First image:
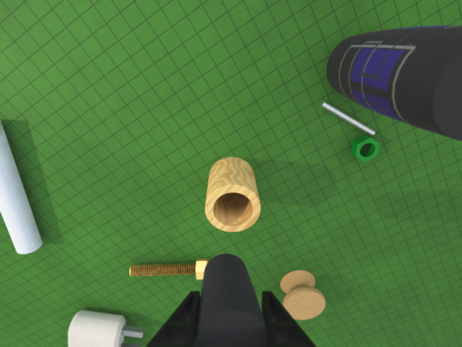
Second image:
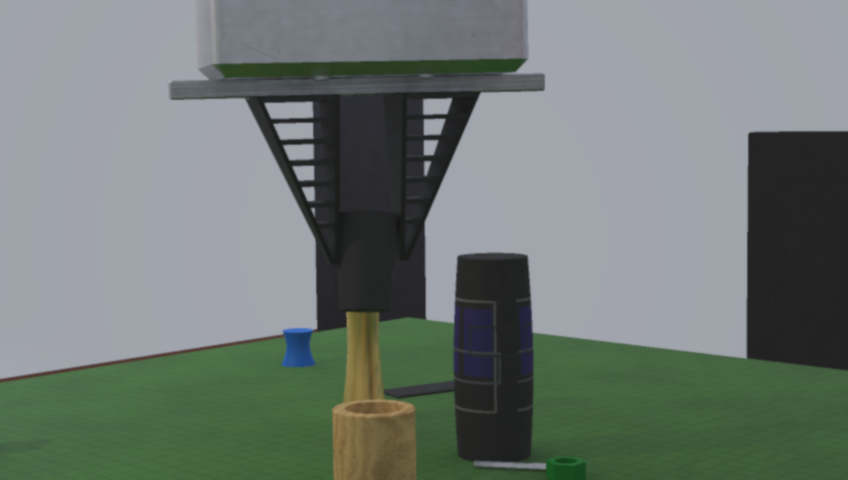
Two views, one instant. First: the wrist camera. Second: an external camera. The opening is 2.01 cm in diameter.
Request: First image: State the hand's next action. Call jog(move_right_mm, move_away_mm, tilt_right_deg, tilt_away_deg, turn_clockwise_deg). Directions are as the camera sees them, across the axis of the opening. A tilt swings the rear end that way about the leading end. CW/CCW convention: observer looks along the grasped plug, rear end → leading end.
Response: jog(3.9, -6.8, -4, 11, 0)
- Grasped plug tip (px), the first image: (225, 272)
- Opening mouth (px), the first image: (232, 209)
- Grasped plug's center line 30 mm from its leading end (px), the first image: (232, 335)
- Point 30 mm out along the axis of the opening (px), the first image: (234, 251)
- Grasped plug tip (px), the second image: (366, 310)
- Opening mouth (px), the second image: (373, 407)
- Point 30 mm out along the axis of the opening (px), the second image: (372, 320)
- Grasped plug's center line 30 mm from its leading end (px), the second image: (366, 220)
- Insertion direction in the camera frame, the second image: [0.01, 1.00, 0.08]
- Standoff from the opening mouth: 34.3 mm
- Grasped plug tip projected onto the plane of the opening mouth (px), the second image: (367, 412)
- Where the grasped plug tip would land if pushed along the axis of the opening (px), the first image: (225, 221)
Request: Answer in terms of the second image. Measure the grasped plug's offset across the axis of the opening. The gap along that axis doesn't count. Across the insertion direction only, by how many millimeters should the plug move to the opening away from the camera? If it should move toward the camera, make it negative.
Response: +7.6 mm
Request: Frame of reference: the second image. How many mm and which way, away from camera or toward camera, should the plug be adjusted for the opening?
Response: 7.6 mm away from the camera.
